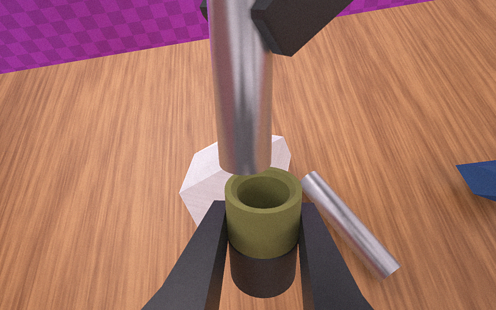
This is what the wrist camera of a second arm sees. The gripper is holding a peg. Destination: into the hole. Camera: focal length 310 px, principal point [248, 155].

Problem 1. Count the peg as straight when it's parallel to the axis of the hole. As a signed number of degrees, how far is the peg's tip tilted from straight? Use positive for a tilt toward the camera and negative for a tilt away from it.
+2.5°
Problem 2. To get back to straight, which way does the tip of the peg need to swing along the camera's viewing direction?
Away from the camera
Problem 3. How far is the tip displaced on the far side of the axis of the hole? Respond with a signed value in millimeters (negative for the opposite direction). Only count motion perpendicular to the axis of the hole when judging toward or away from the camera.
2
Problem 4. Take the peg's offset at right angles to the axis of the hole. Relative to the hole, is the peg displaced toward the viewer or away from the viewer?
Away from the viewer
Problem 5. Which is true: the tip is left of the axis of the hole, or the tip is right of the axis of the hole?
Left
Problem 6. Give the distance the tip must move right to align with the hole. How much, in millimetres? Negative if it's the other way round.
5
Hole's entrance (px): [263, 187]
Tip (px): [245, 161]
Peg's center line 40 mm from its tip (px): [240, 18]
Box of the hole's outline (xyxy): [236, 172, 290, 204]
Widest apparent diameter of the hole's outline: 54 px
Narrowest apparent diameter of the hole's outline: 32 px
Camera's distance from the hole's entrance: 9.8 cm
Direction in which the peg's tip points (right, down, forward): [0.02, 0.88, 0.47]
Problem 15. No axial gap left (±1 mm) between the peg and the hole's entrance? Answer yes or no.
No
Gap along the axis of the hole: 8 mm
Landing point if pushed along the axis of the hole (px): [245, 183]
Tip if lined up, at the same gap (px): [263, 164]
